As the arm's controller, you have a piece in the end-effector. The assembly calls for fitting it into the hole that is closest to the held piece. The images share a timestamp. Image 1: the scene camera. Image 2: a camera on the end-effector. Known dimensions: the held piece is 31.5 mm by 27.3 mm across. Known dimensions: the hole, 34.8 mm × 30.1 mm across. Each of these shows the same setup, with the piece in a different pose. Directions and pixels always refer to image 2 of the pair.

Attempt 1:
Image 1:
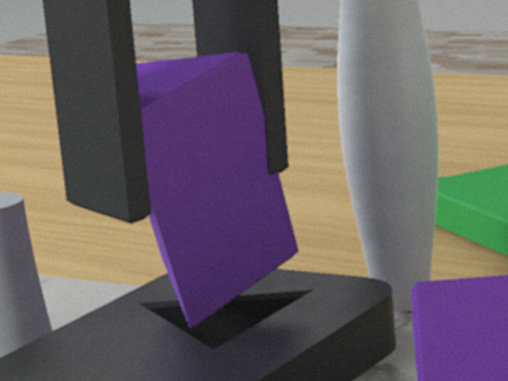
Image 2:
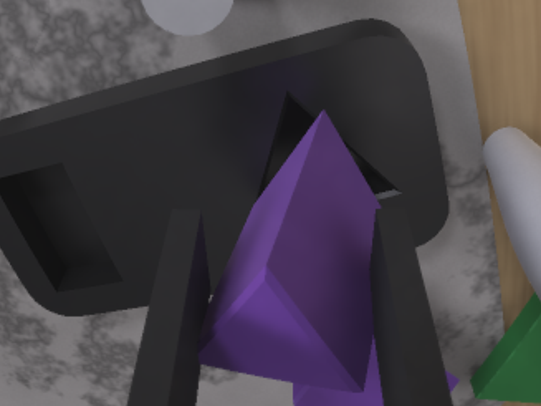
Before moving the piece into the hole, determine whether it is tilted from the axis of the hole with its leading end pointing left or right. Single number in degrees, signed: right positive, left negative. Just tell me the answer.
+15
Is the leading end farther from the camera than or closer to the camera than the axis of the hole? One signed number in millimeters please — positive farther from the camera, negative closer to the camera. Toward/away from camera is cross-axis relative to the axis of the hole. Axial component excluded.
-2
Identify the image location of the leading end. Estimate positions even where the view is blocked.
(322, 179)
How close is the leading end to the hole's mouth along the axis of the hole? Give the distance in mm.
6 mm

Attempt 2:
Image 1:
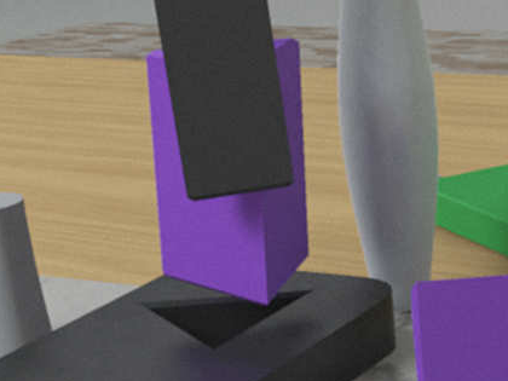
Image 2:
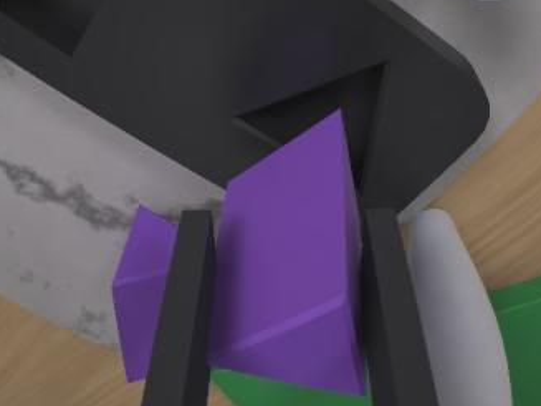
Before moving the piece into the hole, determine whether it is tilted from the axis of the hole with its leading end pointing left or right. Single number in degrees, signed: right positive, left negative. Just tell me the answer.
+1
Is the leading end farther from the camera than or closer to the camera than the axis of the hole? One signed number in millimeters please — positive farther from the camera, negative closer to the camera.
+6
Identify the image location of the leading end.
(309, 170)
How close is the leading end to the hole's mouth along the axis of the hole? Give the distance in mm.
7 mm

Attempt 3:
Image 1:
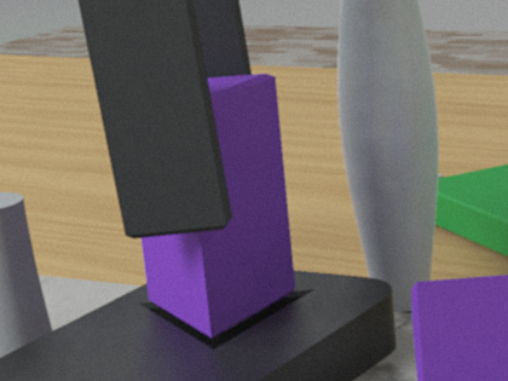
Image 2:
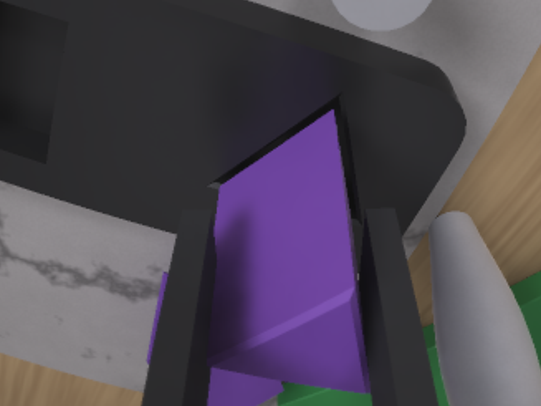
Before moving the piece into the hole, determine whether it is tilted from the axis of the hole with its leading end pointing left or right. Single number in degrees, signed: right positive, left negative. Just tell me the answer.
0
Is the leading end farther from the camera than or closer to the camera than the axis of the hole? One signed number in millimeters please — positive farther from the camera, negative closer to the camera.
-1
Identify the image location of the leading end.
(301, 172)
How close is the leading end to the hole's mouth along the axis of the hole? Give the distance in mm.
0 mm

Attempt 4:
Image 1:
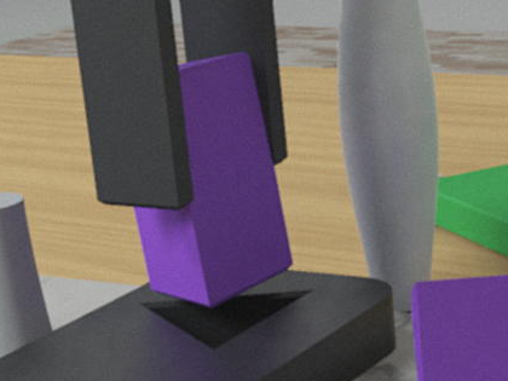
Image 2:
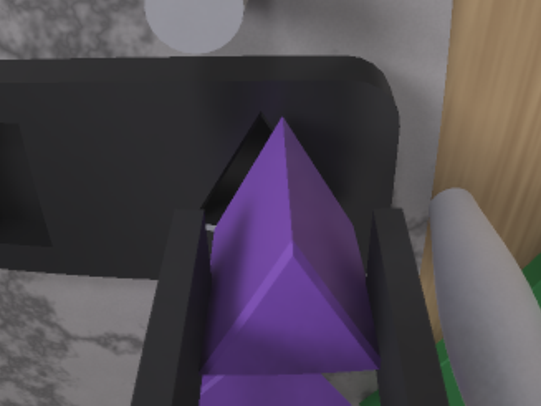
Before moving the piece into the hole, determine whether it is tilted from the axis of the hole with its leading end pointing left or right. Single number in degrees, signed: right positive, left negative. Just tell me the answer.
-2
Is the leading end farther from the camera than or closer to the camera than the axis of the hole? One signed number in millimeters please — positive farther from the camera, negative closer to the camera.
-4
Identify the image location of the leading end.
(283, 190)
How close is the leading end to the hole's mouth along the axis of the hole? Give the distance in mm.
3 mm
